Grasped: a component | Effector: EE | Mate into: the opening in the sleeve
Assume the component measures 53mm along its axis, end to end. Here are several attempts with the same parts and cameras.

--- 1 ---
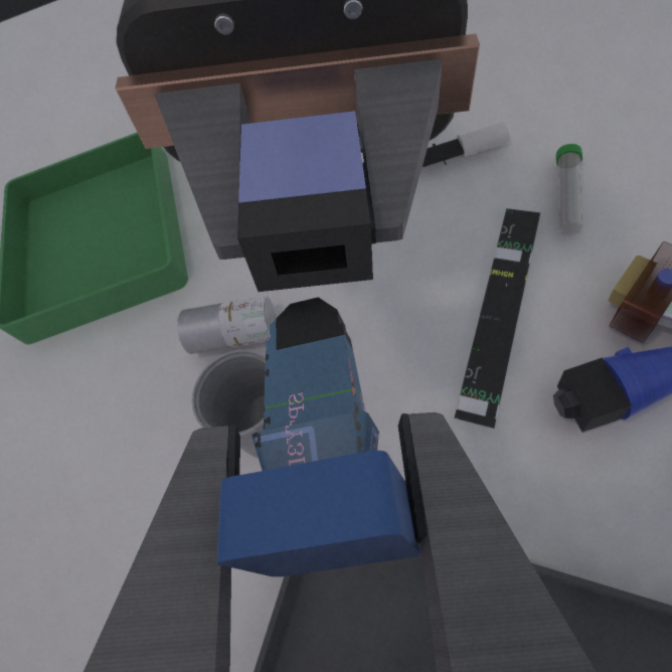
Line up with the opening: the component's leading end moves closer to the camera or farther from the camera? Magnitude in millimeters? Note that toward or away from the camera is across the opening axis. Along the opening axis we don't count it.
closer, 1 mm
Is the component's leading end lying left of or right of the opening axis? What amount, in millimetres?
left, 1 mm
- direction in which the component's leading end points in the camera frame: [-0.11, -0.84, 0.53]
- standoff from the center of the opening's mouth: 12 mm

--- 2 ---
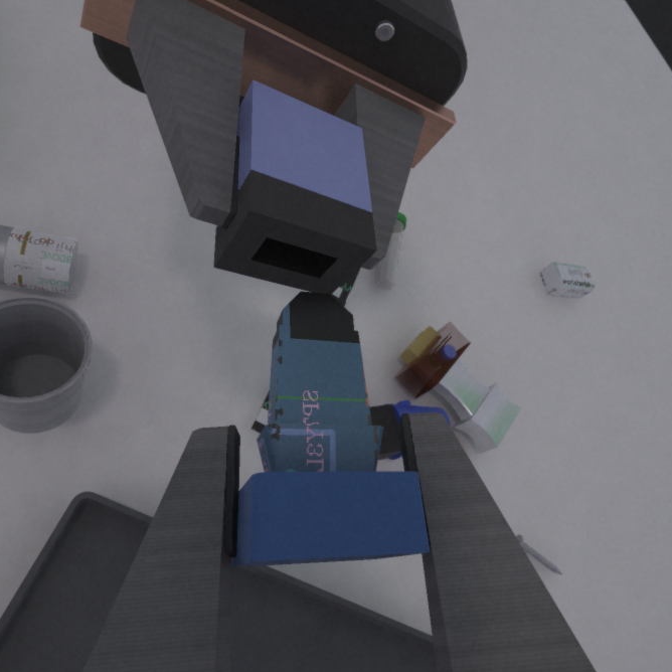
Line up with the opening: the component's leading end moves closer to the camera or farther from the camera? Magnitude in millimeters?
closer, 4 mm
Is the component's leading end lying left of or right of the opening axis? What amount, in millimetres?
right, 4 mm
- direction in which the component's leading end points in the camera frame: [-0.06, -0.90, 0.44]
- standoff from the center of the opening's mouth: 7 mm

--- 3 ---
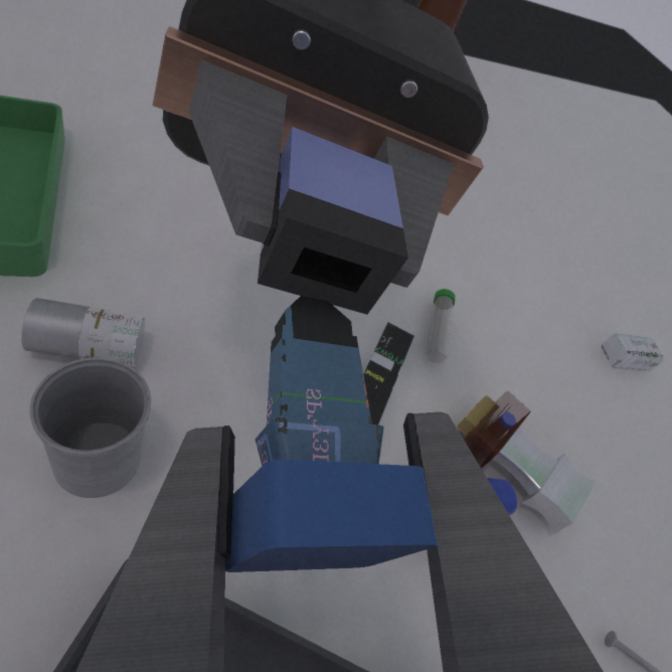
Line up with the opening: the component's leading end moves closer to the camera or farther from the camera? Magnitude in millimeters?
closer, 1 mm
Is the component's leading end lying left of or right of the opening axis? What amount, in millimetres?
left, 5 mm
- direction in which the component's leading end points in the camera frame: [-0.08, -0.86, 0.51]
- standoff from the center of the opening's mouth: 8 mm

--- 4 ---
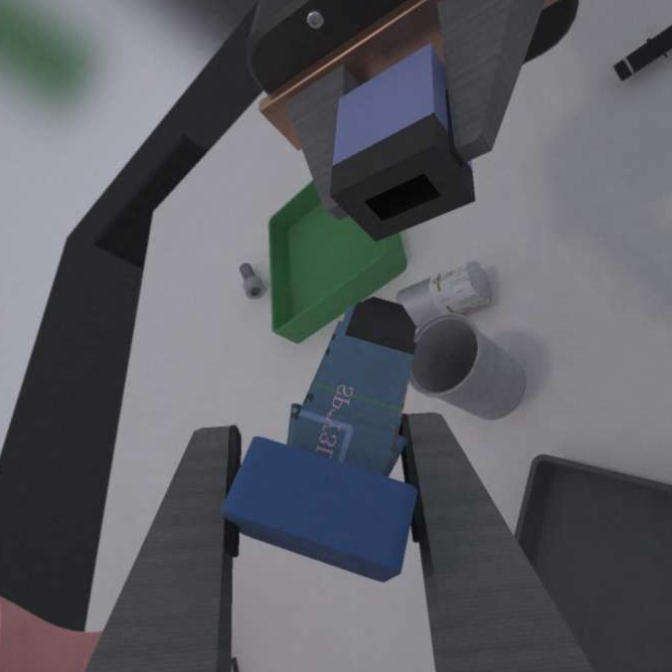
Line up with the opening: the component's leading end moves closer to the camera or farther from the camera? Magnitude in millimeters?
closer, 2 mm
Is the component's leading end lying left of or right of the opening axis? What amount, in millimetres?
left, 3 mm
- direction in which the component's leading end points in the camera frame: [0.29, -0.83, 0.48]
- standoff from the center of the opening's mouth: 30 mm

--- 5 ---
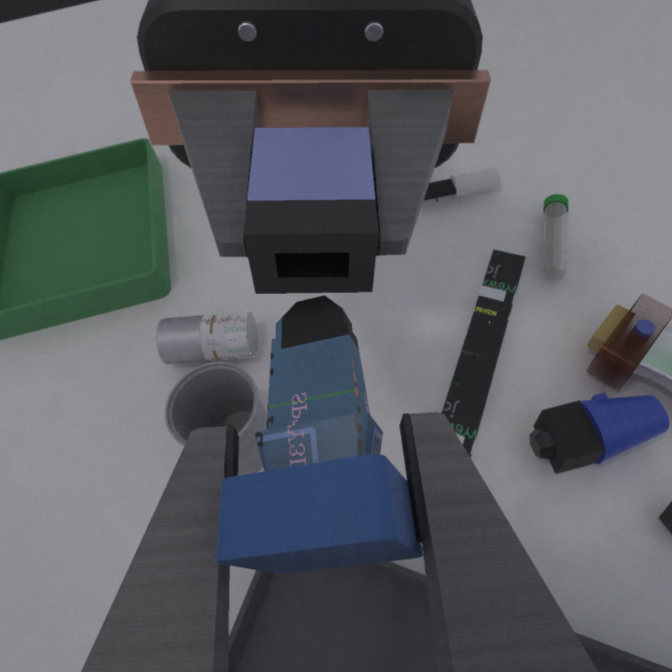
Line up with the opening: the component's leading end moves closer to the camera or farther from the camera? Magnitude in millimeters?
closer, 1 mm
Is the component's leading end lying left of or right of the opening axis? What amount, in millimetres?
0 mm
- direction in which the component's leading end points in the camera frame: [-0.08, -0.86, 0.51]
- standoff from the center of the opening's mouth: 10 mm

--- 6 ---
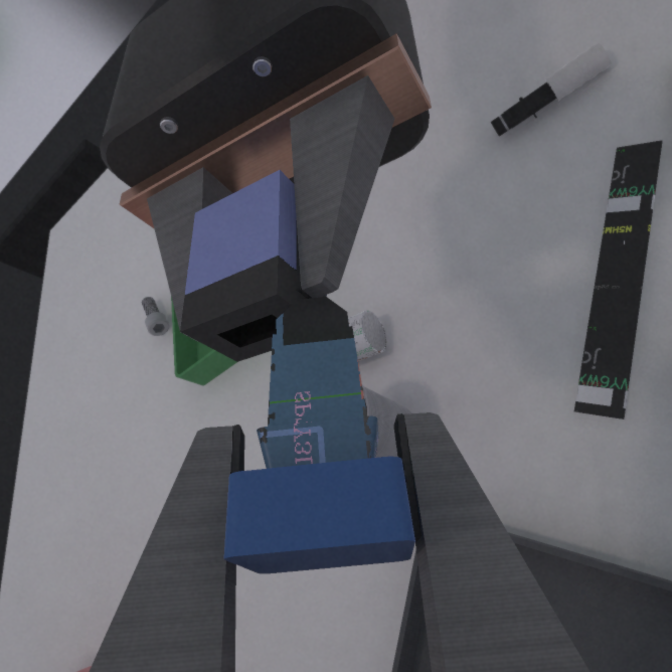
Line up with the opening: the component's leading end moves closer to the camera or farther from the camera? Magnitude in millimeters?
farther, 15 mm
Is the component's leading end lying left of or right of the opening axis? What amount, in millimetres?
right, 13 mm
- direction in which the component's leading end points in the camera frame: [-0.08, -0.86, 0.51]
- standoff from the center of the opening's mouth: 0 mm

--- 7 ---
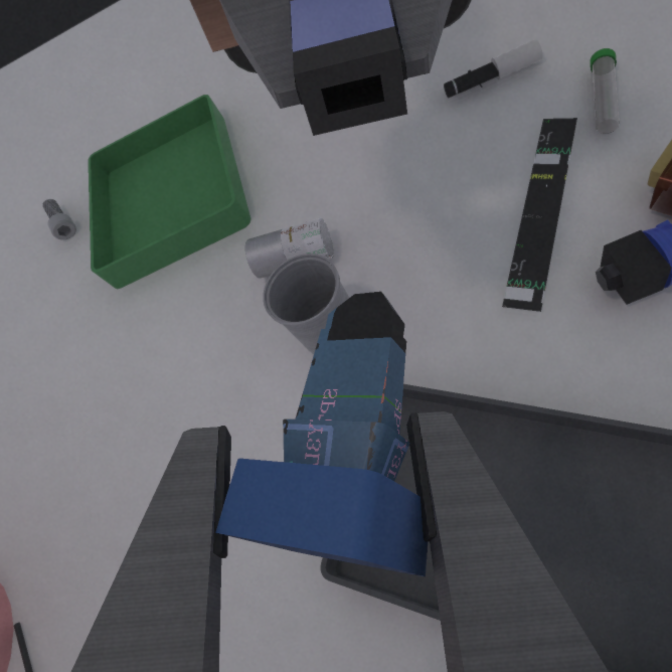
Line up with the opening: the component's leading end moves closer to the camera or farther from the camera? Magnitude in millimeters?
closer, 1 mm
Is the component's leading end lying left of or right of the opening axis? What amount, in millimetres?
left, 2 mm
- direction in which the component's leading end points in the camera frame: [0.18, -0.88, 0.43]
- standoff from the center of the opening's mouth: 68 mm

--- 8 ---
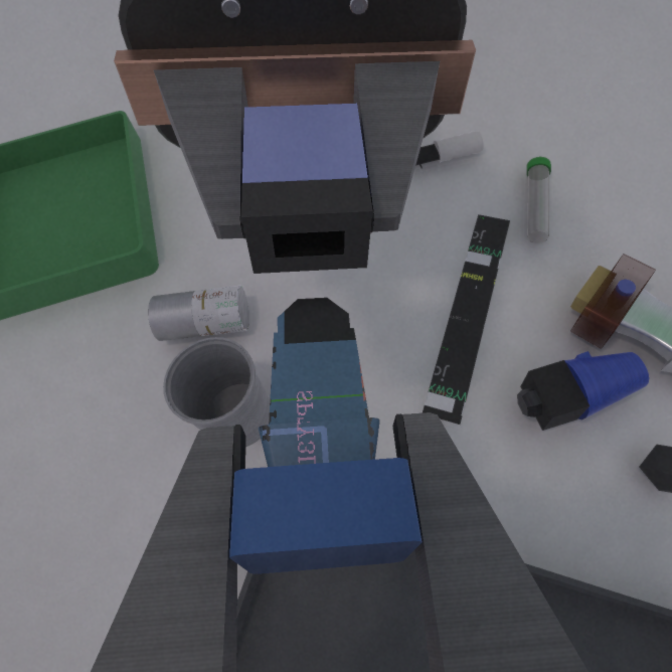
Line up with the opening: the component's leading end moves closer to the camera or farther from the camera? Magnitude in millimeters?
0 mm
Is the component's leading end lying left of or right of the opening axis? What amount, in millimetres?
0 mm
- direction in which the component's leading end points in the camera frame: [-0.08, -0.86, 0.51]
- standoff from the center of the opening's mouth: 16 mm
